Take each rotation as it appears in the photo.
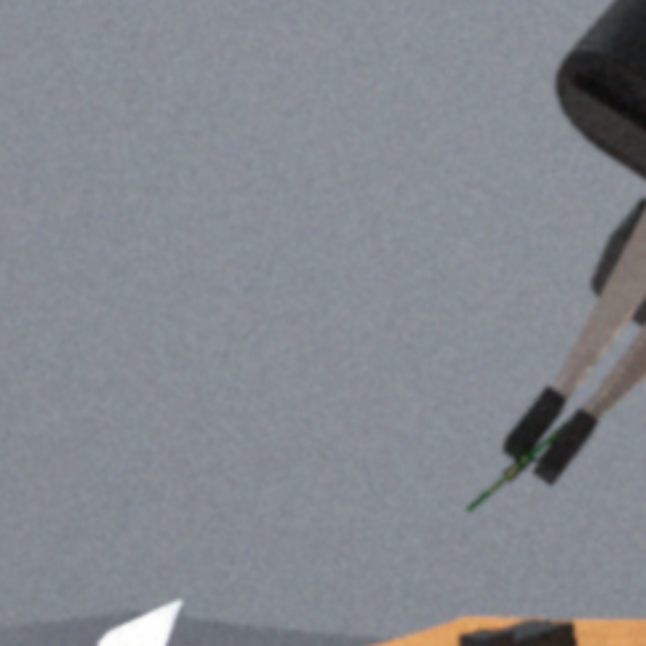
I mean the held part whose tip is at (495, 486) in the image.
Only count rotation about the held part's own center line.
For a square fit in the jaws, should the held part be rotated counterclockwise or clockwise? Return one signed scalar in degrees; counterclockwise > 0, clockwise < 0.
13
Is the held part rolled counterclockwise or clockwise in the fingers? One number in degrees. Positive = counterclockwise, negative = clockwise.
-13
